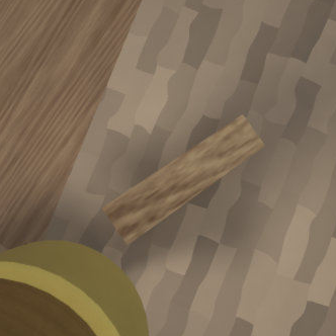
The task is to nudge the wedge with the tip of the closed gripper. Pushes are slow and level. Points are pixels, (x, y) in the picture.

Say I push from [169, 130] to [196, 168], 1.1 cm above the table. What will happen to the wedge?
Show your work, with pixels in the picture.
In the picture, it goes mostly down.
The center of mass is at [170, 188].
The push's line passes right of the center of mass.
Pushing down, right of the center of mass, turns it clockwise.
Answer: It slides, and turns clockwise by about 25° (seen from above).
